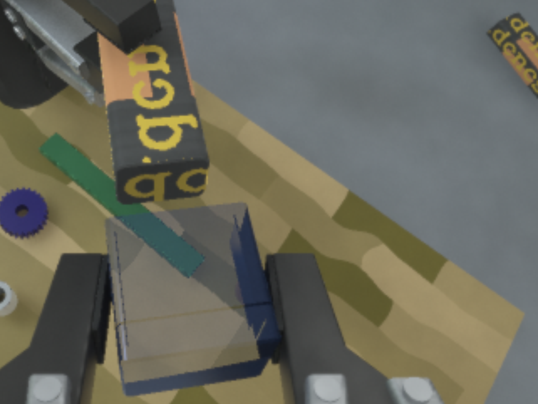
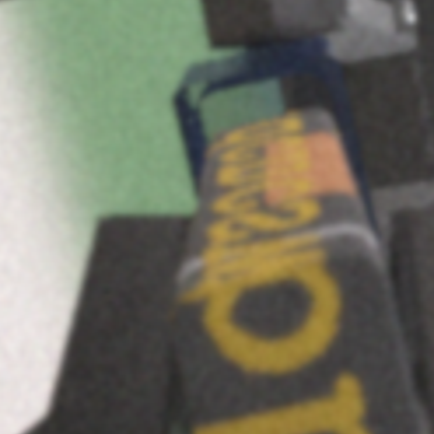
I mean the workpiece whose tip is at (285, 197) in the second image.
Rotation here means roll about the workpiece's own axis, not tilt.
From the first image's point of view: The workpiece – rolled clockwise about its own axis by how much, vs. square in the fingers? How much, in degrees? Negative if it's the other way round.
12
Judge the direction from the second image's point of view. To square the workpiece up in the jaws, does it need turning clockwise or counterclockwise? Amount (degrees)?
clockwise, 12 degrees
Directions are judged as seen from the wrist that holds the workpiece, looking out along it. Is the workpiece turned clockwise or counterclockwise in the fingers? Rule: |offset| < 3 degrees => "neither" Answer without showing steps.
counterclockwise
